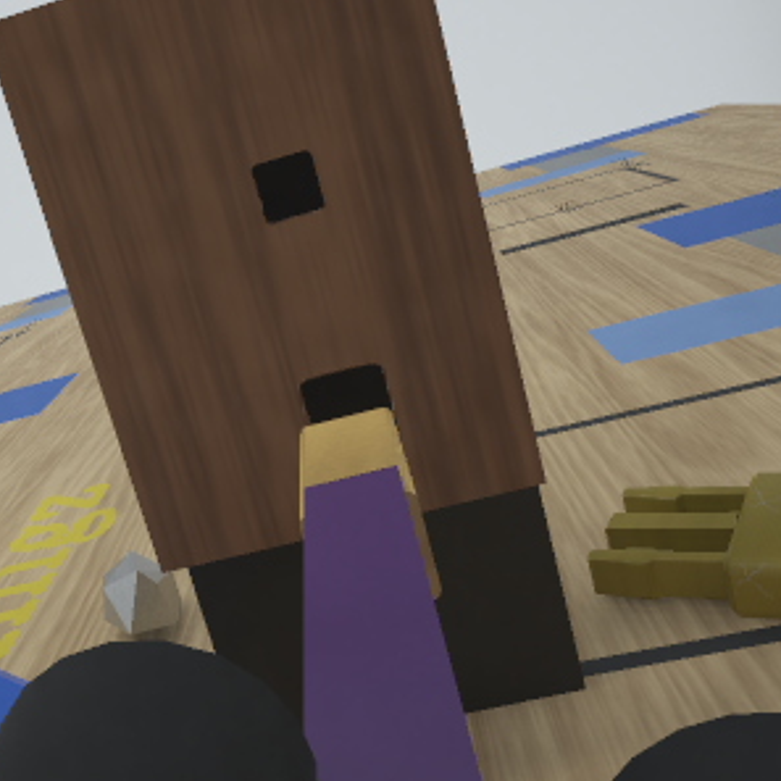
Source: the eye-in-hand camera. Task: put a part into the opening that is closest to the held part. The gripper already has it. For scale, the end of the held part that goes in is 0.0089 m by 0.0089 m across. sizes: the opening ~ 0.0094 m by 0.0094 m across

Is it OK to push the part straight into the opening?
Yes. It's lined up and straight, so push it straight in.
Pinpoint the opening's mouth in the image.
(349, 412)
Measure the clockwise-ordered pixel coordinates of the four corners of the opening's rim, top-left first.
(297, 383), (380, 361), (401, 440), (319, 461)
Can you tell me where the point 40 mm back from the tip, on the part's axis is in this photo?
(391, 692)
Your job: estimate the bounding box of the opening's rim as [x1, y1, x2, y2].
[297, 361, 401, 461]
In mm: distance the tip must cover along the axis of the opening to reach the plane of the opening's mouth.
15.5 mm
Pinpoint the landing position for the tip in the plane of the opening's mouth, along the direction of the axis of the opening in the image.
(348, 411)
